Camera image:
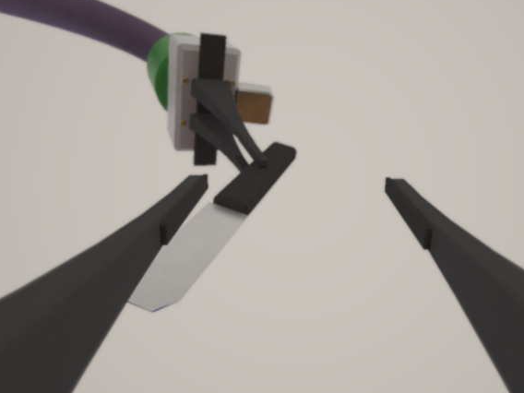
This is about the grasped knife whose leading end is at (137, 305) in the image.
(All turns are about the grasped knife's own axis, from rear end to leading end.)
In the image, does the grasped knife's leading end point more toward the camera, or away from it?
toward
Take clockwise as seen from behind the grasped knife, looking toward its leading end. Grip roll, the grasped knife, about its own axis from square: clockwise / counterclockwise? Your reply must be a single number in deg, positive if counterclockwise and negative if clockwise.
+3
